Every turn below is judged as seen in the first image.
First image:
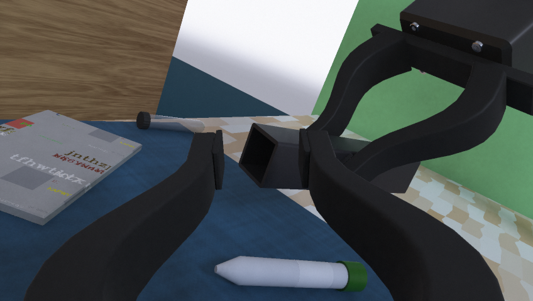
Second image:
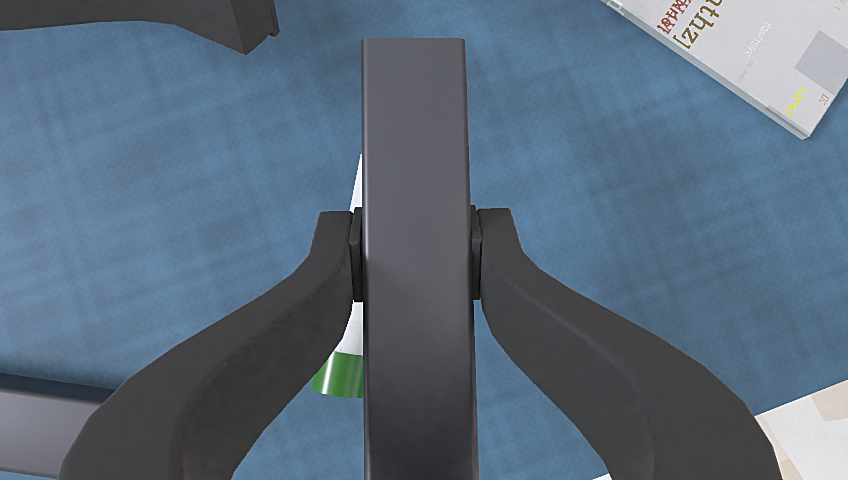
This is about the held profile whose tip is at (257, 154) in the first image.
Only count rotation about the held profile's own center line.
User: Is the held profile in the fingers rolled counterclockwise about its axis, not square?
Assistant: Yes
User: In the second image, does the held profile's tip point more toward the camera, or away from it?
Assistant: Away
